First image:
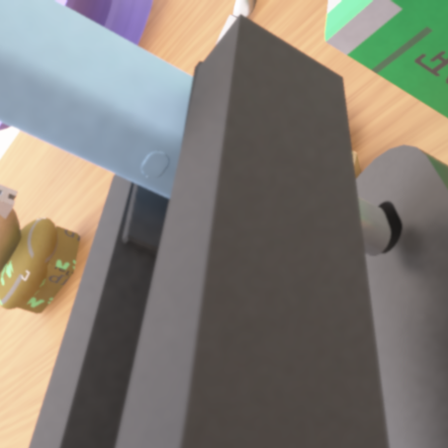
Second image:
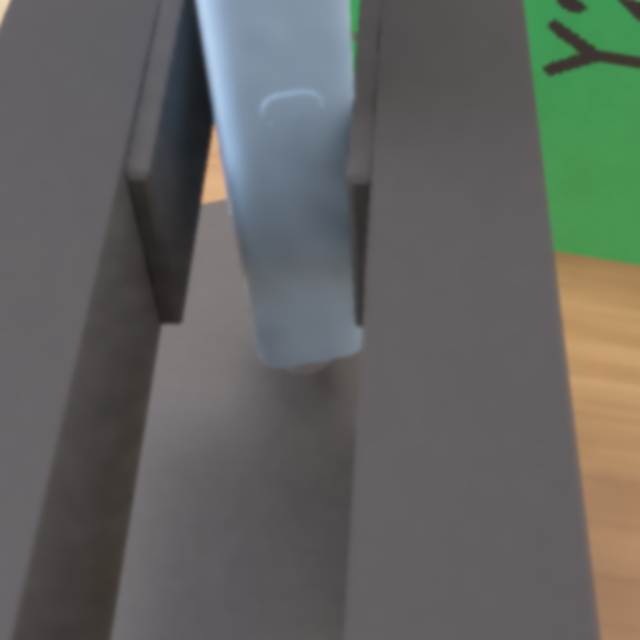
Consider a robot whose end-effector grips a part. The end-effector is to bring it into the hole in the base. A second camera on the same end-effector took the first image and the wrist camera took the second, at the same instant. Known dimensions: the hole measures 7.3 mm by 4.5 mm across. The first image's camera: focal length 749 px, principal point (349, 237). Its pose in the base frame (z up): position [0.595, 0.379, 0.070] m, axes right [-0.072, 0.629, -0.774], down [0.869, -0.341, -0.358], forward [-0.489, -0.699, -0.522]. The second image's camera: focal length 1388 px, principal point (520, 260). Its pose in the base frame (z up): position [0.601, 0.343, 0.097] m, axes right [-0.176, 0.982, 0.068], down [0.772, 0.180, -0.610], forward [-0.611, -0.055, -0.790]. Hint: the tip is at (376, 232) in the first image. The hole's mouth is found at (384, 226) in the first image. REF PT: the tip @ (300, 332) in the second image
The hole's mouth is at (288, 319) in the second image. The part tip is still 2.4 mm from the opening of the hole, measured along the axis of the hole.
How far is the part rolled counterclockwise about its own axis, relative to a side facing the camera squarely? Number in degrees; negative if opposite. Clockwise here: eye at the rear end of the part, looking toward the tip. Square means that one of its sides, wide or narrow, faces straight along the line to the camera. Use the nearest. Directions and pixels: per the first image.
-27
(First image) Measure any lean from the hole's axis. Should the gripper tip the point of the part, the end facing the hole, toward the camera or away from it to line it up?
Away from it
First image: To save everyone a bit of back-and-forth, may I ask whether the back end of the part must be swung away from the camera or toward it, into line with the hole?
Toward
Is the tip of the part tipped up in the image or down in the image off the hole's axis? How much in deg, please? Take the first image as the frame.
1° down
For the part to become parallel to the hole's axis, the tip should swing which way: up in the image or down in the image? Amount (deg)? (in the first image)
1° up
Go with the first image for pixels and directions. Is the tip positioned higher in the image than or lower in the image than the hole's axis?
lower
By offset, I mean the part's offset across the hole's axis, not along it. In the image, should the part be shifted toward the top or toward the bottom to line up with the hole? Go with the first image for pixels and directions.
Toward the top
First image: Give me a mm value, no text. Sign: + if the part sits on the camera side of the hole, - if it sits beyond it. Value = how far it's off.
2.7
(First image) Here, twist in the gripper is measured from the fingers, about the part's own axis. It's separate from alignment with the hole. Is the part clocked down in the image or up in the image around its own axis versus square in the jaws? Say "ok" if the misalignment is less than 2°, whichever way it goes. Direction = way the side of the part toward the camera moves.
up
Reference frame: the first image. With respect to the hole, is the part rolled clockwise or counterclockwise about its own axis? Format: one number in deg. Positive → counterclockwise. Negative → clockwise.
-3
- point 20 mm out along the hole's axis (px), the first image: (228, 150)
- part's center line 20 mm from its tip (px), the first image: (211, 149)
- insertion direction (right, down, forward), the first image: [0.77, 0.36, 0.52]
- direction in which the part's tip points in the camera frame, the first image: [0.78, 0.38, 0.49]
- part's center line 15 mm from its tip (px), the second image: (282, 161)
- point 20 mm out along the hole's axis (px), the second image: (263, 97)
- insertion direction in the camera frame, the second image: [-0.07, 0.61, 0.79]
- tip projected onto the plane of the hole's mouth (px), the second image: (302, 354)
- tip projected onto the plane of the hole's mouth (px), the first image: (393, 240)
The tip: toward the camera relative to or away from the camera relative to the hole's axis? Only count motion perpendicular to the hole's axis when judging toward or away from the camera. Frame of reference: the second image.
toward
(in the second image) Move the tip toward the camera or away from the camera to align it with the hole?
away
